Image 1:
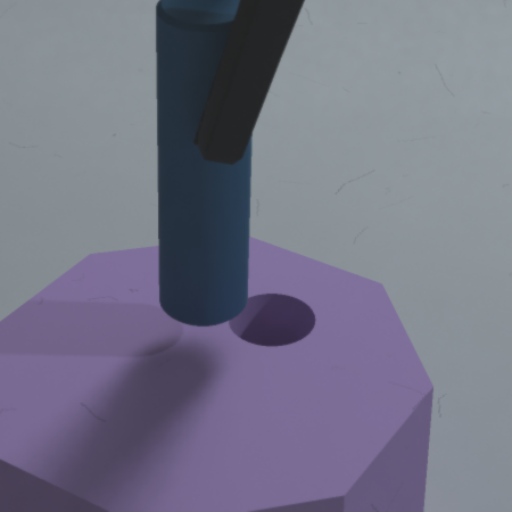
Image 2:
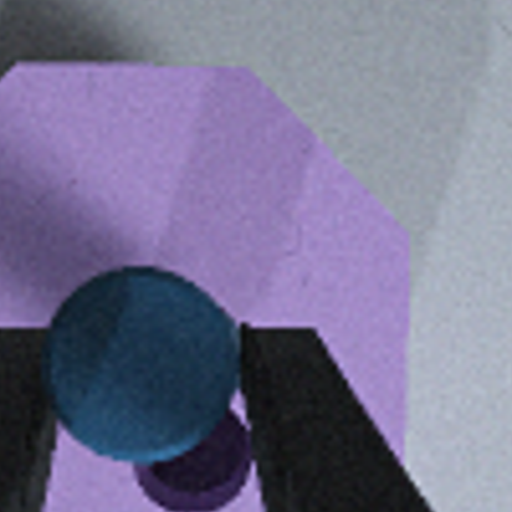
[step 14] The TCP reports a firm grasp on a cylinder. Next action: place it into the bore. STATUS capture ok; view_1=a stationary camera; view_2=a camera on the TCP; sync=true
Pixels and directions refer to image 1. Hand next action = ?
Tilt the cylinder's tail end 2.8° away from the camera, pivoting on its tip. Shift the cylinder 11.2 mm right and 3.3 mm away from the camera. Then push it straight in.
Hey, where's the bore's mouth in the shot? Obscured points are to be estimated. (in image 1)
[271, 319]
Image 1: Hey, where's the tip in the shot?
[203, 301]
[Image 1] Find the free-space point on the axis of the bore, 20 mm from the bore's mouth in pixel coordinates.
[273, 218]
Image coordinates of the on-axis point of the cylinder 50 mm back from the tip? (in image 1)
[205, 29]
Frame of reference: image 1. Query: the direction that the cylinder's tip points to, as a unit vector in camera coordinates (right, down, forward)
[-0.05, 0.86, 0.51]
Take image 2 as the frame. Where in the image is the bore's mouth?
[192, 455]
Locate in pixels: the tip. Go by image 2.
[185, 358]
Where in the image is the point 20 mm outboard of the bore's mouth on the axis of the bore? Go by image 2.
[190, 470]
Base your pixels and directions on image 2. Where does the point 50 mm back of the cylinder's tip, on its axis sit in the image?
[142, 364]
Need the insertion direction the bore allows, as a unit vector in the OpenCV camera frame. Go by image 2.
[0.04, 0.00, 1.00]
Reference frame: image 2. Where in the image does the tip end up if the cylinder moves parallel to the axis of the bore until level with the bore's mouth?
[186, 358]
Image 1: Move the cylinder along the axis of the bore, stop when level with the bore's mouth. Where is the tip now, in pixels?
[203, 332]
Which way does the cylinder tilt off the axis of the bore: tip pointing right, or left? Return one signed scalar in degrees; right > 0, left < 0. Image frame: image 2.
3.0
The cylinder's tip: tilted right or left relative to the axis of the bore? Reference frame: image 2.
right
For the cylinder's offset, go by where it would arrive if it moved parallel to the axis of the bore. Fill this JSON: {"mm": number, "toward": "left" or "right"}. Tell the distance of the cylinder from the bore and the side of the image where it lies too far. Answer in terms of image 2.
{"mm": 0.7, "toward": "left"}
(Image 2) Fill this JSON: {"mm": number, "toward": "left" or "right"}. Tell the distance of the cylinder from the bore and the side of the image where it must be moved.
{"mm": 0.7, "toward": "right"}
